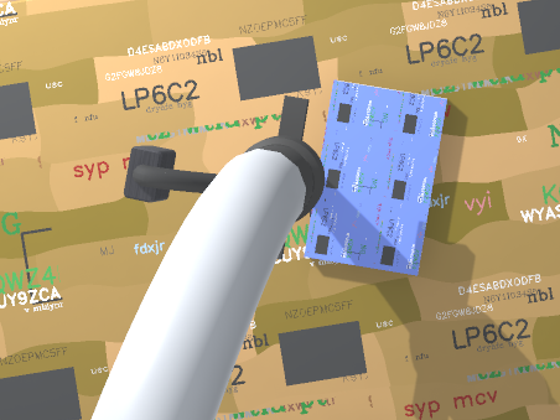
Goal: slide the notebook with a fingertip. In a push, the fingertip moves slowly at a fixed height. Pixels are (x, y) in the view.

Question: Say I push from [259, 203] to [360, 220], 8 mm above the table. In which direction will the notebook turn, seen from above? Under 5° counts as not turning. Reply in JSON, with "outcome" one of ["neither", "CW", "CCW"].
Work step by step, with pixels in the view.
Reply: In the view, it goes mostly right.
The center of mass is at [376, 177].
The push's line passes below the center of mass.
Pushing right, below the center of mass, turns it counterclockwise.
Answer: {"outcome": "CCW"}
